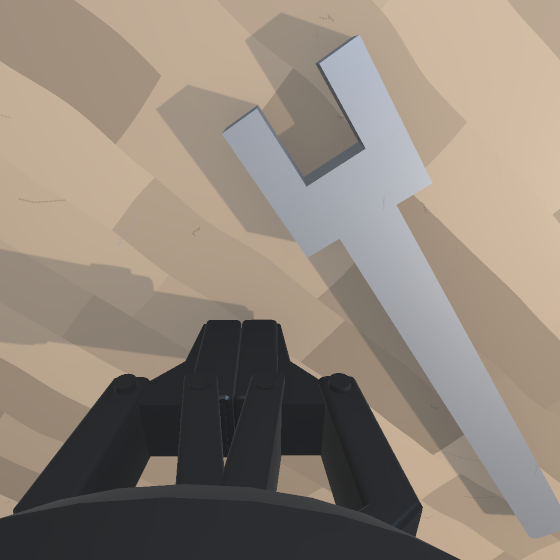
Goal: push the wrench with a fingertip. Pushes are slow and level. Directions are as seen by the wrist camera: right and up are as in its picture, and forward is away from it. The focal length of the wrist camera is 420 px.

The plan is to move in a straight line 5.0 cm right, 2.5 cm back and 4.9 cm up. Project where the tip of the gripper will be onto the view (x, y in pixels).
[469, 130]

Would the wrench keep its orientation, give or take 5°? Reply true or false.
false
